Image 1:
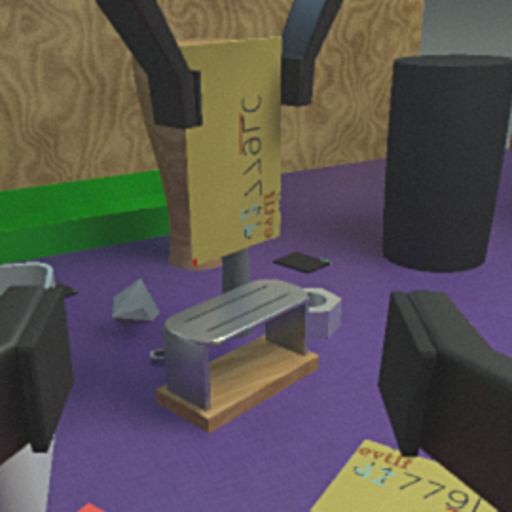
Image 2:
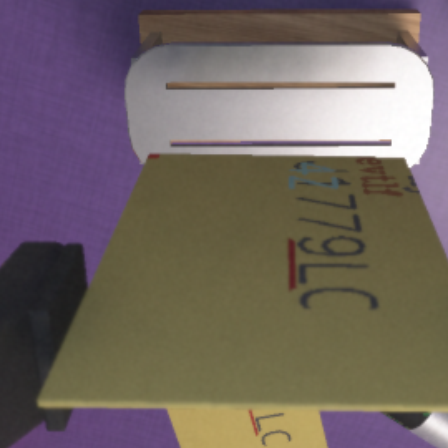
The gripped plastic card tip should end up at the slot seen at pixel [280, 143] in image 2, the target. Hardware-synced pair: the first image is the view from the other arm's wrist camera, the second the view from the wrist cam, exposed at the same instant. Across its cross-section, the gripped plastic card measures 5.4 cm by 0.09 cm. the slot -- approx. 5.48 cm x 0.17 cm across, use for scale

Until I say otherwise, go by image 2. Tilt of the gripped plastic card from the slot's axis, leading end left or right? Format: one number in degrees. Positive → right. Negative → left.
0

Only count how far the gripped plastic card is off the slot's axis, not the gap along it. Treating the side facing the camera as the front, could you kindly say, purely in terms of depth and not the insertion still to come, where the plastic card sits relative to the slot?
In front of it

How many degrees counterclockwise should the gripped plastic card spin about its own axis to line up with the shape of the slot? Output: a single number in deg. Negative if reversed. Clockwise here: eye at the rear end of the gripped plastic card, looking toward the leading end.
1

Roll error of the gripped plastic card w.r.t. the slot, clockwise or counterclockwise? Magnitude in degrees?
Clockwise, 1 degree

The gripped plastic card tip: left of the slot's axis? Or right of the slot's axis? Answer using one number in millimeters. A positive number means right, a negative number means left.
-1

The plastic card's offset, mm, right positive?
-1 mm
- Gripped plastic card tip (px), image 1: (238,250)
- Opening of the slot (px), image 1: (250,311)
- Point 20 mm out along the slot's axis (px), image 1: (250,270)
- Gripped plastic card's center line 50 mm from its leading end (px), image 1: (235,135)
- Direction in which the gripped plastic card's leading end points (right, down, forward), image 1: [0.03, 0.90, 0.44]
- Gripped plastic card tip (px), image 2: (277,156)
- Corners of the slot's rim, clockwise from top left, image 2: (172,140), (388,139), (388,146), (173,146)
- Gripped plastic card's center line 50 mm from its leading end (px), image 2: (275,264)
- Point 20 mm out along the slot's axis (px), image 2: (280,171)
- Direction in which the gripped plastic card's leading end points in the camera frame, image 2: [0.00, -0.48, 0.88]
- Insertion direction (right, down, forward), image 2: [0.00, -0.48, 0.88]
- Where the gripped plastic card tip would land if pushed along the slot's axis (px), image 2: (277,118)
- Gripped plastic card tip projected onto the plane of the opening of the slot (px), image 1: (239,307)

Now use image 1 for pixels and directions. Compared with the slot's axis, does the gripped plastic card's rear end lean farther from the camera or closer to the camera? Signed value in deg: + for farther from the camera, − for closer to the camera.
0

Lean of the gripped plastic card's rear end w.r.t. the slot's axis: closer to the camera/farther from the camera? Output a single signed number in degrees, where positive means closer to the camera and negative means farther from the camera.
0
